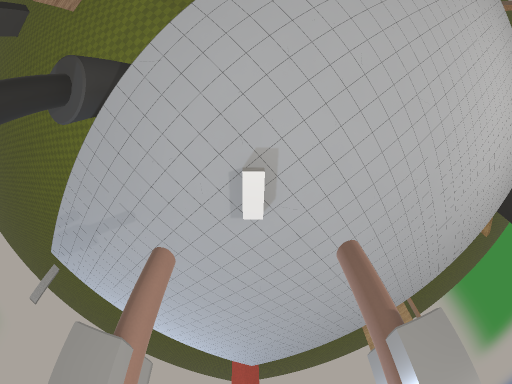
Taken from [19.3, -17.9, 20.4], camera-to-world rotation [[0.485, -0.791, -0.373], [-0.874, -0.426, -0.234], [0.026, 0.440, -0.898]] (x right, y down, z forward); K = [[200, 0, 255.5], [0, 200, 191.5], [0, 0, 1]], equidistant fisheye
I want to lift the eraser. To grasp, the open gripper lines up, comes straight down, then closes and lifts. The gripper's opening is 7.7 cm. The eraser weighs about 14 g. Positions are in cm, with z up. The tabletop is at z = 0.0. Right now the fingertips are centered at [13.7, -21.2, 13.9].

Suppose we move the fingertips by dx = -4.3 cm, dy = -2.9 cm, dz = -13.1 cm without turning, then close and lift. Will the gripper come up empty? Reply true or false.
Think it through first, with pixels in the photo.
Open fingertips: [223, 209] and [290, 207]
Their height above the table: 0.8 cm
Way in: clear.
The fingers overlap it by 0.5 cm from their tips.
Width at the pads: 2.3 cm
Once gripped, the pads press on it head-on.
Weight: about 14 g
Center of mass: [253, 194], 1.8 cm horizontally from the middle of where it's gripped
The pads can hold that.
Answer: false
